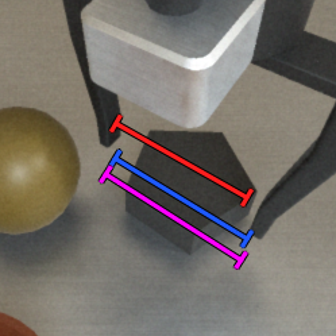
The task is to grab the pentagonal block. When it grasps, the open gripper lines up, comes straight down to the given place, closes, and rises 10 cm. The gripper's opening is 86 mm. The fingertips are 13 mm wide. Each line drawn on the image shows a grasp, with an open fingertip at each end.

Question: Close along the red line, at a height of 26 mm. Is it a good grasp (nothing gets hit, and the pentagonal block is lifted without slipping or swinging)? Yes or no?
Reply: No
